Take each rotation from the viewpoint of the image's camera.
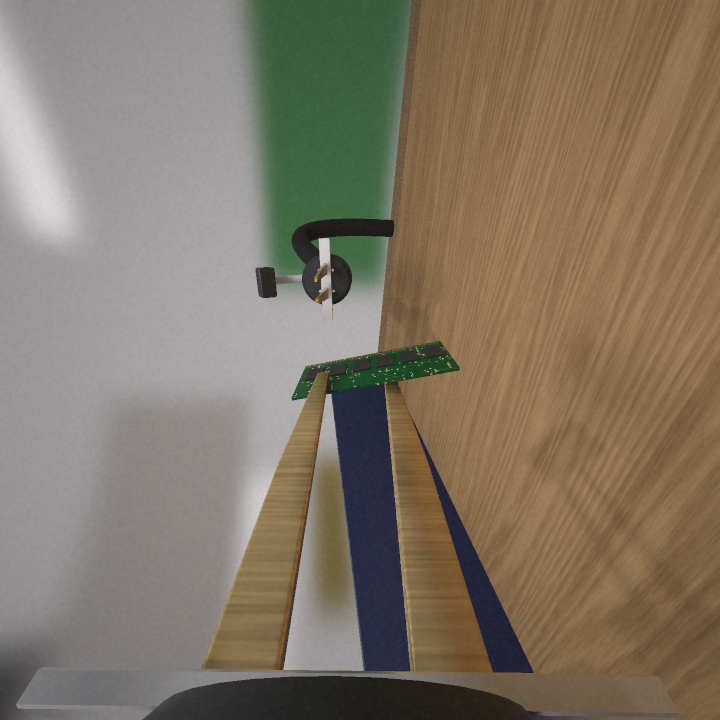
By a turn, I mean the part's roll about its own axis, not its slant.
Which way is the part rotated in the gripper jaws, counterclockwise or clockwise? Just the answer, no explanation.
counterclockwise
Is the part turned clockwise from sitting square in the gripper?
no
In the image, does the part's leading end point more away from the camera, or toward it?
away
